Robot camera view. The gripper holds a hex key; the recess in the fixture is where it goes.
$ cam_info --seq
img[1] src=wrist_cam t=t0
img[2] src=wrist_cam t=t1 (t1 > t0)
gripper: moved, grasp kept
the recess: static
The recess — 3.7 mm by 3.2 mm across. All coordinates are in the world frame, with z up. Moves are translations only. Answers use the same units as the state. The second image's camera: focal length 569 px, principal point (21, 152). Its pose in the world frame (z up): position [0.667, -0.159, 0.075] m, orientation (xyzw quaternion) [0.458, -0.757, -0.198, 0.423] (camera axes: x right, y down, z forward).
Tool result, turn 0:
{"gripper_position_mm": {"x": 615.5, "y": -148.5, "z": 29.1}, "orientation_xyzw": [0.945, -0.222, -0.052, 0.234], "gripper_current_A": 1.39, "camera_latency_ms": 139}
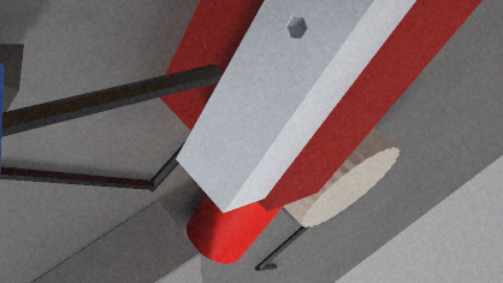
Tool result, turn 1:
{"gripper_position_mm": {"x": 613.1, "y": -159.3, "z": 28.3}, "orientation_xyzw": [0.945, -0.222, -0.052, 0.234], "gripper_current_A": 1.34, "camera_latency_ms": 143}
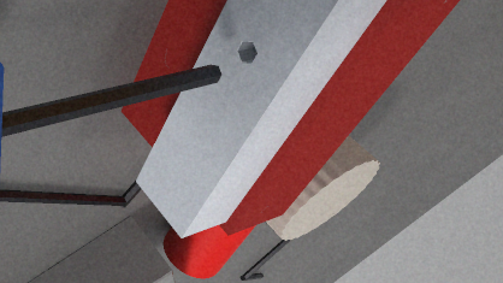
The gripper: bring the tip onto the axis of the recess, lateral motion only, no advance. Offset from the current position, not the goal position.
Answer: {"x": 3.0, "y": -1.6, "z": 0.0}
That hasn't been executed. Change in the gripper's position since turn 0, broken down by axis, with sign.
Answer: {"x": -2.4, "y": -10.8, "z": -0.8}
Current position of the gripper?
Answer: {"x": 613.1, "y": -159.3, "z": 28.3}
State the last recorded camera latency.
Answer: 143 ms
